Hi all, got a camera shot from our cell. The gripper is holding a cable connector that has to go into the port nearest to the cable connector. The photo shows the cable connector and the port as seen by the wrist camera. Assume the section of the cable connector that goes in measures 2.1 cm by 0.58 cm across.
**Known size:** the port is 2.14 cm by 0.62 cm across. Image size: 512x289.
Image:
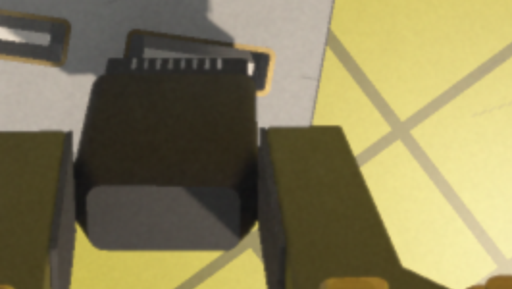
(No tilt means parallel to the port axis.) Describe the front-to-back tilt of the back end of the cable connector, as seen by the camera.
Leaning away from the camera
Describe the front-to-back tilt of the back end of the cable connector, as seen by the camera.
Leaning away from the camera
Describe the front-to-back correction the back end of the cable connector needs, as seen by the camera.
Leaning toward the camera
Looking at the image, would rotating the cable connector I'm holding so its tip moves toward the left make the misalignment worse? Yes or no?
No
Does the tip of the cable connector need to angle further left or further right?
Further left
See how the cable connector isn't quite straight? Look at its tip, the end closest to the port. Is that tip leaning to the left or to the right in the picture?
Right
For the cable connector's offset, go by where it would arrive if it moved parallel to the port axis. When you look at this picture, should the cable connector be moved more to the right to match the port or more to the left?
right
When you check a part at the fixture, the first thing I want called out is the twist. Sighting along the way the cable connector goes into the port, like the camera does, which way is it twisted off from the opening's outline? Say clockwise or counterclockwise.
counterclockwise
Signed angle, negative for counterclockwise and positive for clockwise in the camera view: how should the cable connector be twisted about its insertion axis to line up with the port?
10°
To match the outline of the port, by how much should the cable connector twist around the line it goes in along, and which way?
Clockwise, 10°.
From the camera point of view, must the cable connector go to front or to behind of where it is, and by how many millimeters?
To front, 0.7 mm
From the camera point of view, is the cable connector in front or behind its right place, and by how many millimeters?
Behind, 0.7 mm
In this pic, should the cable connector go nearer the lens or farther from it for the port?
Nearer
